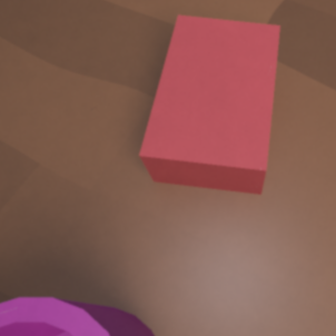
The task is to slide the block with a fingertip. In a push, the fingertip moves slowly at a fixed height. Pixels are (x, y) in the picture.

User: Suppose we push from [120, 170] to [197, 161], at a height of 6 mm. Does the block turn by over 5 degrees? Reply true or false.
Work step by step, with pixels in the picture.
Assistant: In the picture, it goes mostly right.
The center of mass is at [218, 102]. Projected to the push's height, it's at [219, 112].
The push's line passes below the center of mass.
Pushing right, below the center of mass, turns it counterclockwise.
Answer: true
